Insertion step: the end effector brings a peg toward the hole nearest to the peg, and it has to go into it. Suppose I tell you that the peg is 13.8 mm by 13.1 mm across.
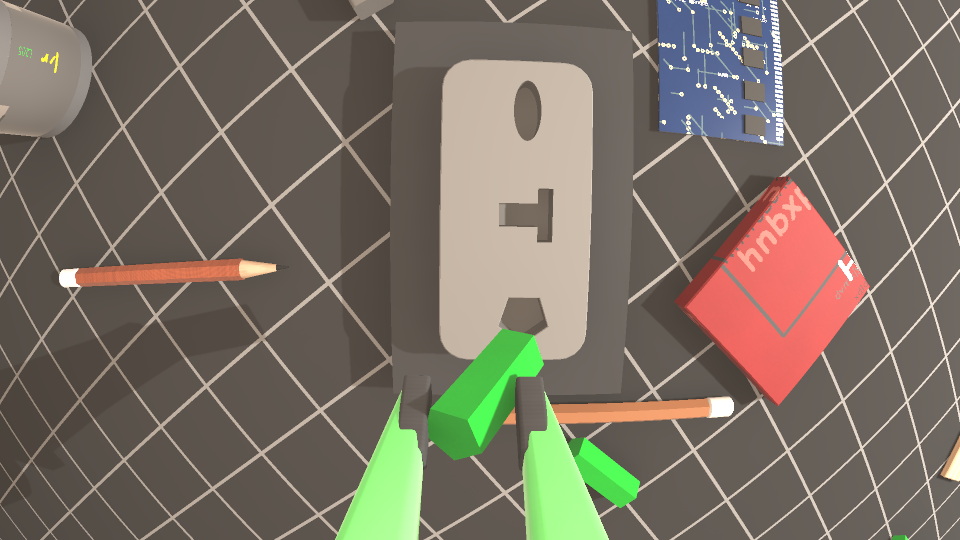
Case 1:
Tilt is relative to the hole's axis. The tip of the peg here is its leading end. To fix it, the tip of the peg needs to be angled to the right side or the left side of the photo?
It needs to be angled to the left side.
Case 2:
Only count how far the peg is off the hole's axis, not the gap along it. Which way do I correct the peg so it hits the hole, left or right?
right
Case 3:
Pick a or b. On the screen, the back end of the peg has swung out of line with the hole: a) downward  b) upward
a
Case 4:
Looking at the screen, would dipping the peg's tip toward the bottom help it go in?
Yes
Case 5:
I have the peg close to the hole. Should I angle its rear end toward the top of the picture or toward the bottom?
Top
